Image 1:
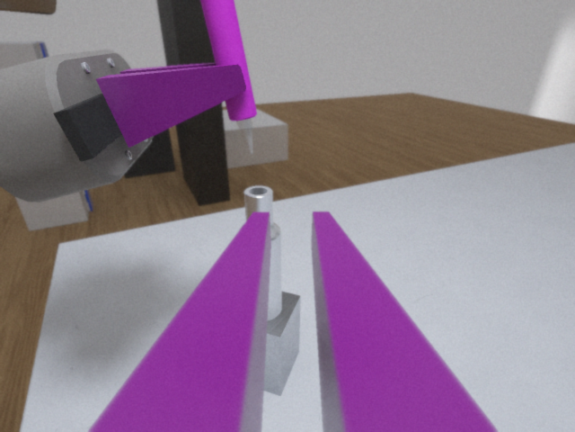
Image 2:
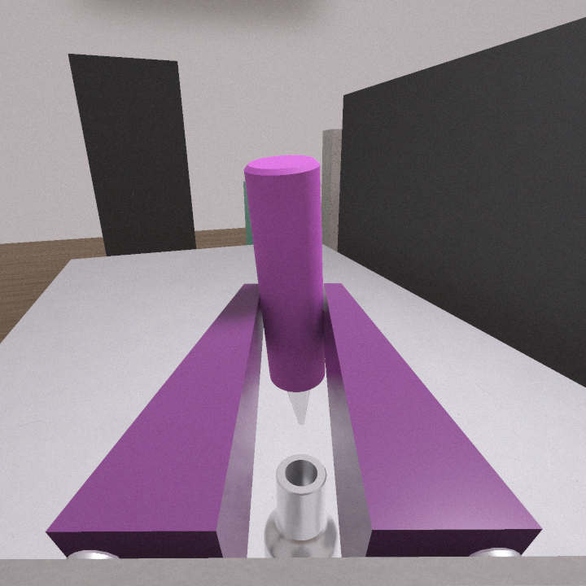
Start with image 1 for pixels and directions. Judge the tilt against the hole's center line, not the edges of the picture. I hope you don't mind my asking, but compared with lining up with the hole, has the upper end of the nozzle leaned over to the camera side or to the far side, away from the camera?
Far side

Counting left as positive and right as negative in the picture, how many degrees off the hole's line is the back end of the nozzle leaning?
10°

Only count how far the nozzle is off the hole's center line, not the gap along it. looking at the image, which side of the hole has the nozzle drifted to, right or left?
left

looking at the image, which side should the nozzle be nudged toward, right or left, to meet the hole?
right

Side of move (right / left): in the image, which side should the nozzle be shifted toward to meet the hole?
Right
